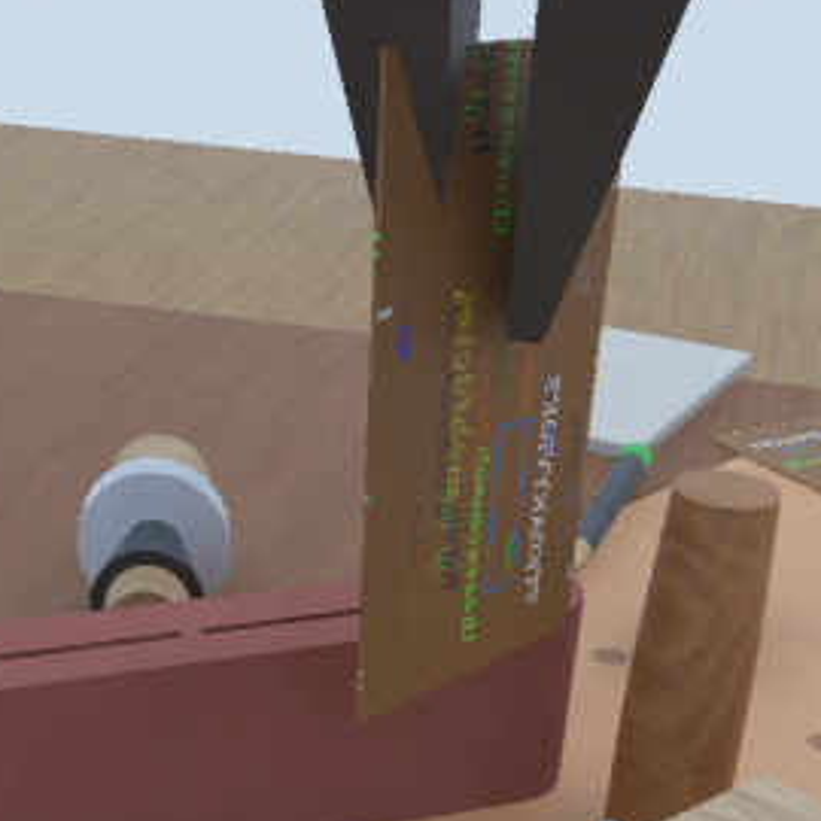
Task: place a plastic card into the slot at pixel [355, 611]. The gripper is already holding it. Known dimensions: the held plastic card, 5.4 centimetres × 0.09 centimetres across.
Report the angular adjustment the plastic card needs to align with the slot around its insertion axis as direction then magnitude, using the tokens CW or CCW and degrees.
CW 27
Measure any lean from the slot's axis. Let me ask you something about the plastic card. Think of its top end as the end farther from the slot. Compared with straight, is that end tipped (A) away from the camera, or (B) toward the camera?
A
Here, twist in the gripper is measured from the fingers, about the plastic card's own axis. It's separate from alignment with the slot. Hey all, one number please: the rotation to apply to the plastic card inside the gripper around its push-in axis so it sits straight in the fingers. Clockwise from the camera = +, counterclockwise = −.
-28°
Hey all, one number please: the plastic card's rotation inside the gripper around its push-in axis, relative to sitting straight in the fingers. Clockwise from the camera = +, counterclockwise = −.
28°
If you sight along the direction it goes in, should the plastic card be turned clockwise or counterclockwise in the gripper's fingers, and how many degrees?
Counterclockwise, 28 degrees
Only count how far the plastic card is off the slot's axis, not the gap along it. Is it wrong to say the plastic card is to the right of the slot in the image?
No
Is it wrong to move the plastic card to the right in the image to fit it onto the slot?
Yes
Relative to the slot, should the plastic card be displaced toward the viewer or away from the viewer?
Away from the viewer
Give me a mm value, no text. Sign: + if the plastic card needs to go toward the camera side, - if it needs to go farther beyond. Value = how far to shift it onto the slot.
-21.4
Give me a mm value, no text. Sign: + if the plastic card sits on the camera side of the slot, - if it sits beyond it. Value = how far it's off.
21.4
